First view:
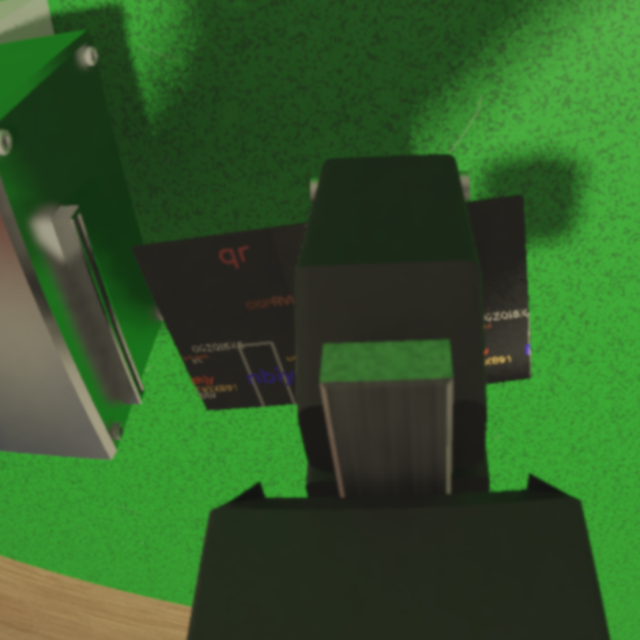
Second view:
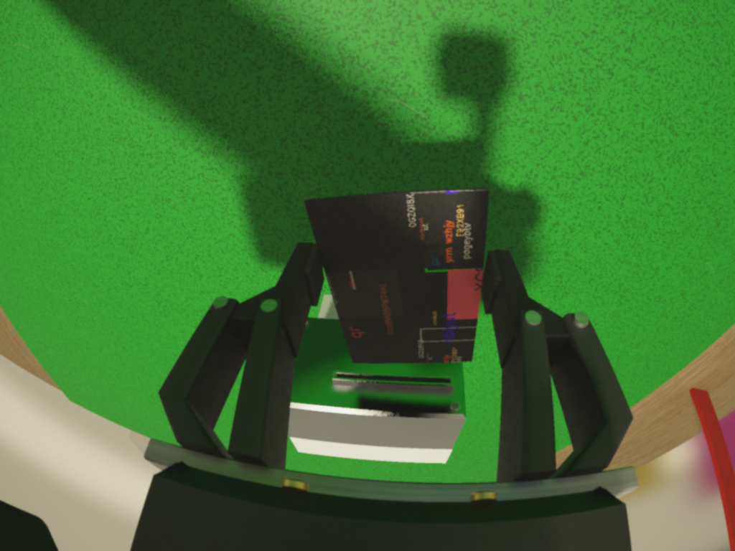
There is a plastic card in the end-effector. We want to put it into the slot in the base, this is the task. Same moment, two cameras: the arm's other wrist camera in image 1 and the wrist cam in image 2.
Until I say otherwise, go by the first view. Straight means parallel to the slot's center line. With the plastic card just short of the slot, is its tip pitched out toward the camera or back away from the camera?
Back away from the camera

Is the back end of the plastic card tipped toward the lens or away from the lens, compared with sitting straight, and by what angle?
Toward the lens, 4°

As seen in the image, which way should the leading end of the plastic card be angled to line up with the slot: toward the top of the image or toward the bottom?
top

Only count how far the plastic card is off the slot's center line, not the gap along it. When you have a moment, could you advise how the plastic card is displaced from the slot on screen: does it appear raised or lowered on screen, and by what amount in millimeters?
Lowered, 5.5 mm

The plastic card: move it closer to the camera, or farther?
Closer
